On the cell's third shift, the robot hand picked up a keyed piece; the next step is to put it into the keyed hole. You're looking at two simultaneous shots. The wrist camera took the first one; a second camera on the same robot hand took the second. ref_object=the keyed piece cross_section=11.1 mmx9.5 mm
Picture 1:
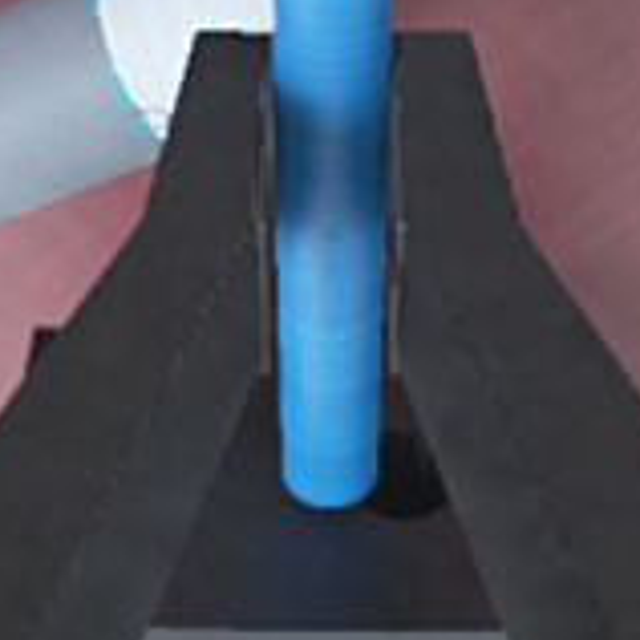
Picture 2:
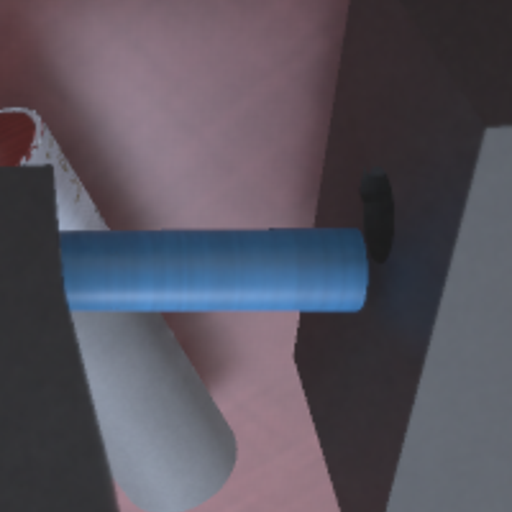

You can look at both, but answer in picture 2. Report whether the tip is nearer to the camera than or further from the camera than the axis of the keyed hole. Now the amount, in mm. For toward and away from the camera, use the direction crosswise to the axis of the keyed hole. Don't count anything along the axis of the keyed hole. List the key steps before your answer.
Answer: Picture 2: tip at [355, 268], keyed hole at [378, 215]
Picture 1: tip at [329, 471], keyed hole at [403, 479]
Let g be the gap along the axis, d the offset away from picture 2's camera, and s the offset downward in picture 2
s ≈ 6.0 mm
In picture 2 it looks 2.6 mm out along the axis: 0.95 g + 0.3 d - 0.01 s = 2.6
In picture 1 it looks -7.6 mm across the axis (right is positive): -0.68 d - 0.74 s = -7.6
Solving: g = 1.3 mm, d = 4.6 mm
=> further, 4.6 mm

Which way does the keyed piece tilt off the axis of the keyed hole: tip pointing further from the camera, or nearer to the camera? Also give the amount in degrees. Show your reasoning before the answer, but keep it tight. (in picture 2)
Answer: If it were straight, the keyed piece would be seen about 74° from end-on
It's seen about 76° from end-on
Its rear end leans 76 - 74 = 2° further from the camera, so its tip points nearer to the camera
=> nearer, 2°

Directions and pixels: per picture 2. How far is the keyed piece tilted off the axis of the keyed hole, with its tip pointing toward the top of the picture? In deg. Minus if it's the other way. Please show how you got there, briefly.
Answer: Tip at [355, 268]
30 mm back along its center line: [92, 270]
If it were straight, that would be at [93, 276]
The difference has a component of 5.6 px toward the top of the picture
At about 8.52 px/mm, that's 5.6 / 8.52 = 0.7 mm
Its rear end leans asin(0.7 / 30) = 1° that way, so its tip points toward the bottom of the picture
=> -1

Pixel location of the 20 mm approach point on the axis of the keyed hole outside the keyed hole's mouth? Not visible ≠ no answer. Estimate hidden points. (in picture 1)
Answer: [411, 347]

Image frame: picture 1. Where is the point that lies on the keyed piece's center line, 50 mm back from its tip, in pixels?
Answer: [331, 63]

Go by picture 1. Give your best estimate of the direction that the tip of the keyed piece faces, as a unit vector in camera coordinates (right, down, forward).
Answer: [0.01, 0.83, 0.55]

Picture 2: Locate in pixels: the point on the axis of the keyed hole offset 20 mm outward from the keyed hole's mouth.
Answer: [194, 221]

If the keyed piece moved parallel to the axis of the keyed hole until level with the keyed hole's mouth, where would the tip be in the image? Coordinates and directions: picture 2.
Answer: [367, 268]

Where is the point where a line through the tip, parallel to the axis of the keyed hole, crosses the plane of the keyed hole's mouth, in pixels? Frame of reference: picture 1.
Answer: [329, 479]
